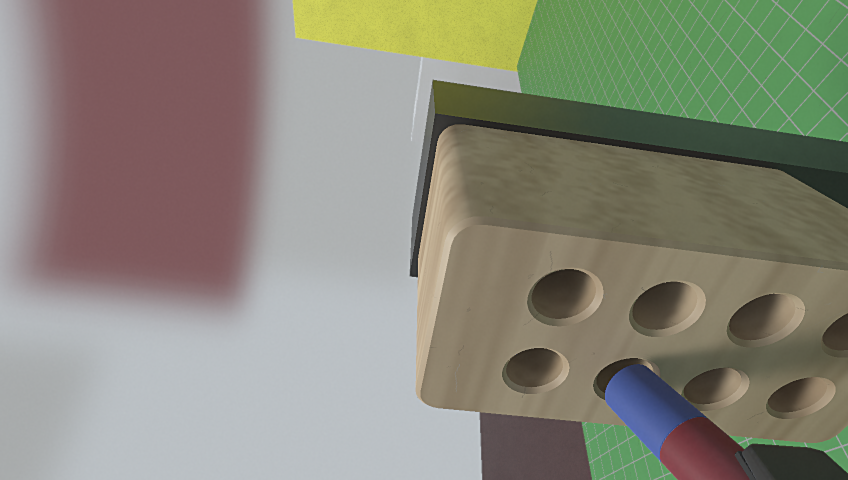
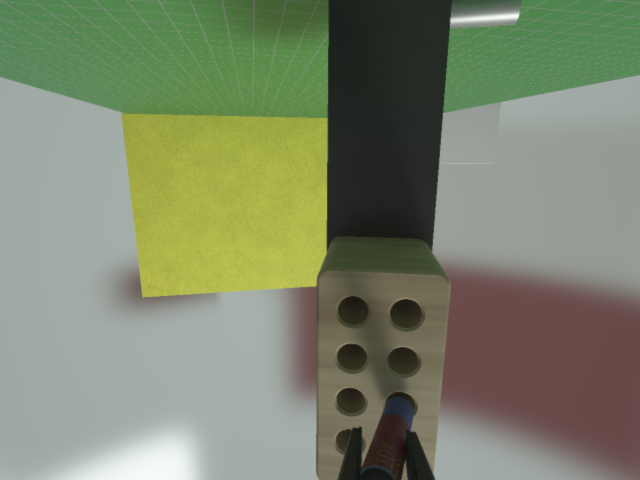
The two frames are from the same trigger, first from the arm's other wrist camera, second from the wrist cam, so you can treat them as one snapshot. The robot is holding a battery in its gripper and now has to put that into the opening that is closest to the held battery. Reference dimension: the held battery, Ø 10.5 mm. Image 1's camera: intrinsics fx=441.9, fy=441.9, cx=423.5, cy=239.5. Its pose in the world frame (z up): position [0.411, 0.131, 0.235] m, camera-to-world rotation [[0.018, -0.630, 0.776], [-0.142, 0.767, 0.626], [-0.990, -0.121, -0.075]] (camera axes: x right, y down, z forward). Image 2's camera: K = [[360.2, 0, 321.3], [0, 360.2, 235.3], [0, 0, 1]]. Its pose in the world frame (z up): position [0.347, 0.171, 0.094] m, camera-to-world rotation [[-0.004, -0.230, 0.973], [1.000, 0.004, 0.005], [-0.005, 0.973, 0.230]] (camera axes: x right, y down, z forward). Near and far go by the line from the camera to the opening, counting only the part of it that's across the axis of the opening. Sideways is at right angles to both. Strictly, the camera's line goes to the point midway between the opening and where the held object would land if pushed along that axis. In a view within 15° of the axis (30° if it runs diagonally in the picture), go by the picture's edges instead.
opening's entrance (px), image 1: [626, 381]
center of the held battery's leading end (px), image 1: [627, 386]
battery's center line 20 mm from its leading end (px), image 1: [717, 471]
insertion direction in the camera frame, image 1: [0.00, -0.53, 0.85]
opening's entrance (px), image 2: [400, 406]
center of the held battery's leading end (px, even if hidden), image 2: [399, 410]
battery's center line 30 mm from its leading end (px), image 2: [386, 456]
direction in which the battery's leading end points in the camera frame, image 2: [0.33, 0.02, 0.94]
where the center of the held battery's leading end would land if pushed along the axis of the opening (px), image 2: [398, 407]
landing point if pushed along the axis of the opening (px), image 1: [624, 379]
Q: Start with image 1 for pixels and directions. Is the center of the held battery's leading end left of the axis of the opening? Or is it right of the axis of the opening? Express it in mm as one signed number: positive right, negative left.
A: -0.3
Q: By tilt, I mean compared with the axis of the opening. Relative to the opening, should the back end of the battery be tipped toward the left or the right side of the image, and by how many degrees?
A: Toward the left side, 19 degrees
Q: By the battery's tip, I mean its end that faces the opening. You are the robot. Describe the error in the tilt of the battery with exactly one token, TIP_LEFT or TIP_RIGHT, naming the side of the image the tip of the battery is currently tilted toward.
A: TIP_LEFT
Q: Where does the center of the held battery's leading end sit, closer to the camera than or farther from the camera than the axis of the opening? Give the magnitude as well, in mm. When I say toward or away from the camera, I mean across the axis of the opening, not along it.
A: closer, 0.8 mm
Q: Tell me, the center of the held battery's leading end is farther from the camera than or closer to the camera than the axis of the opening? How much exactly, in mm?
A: closer, 0.8 mm
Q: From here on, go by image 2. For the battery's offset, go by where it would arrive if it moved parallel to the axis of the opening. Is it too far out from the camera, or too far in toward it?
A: Too far out from the camera, 0.6 mm.
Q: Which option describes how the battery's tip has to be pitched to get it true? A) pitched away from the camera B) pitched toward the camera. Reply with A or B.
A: B
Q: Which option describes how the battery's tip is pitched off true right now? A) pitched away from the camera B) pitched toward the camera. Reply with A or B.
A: A
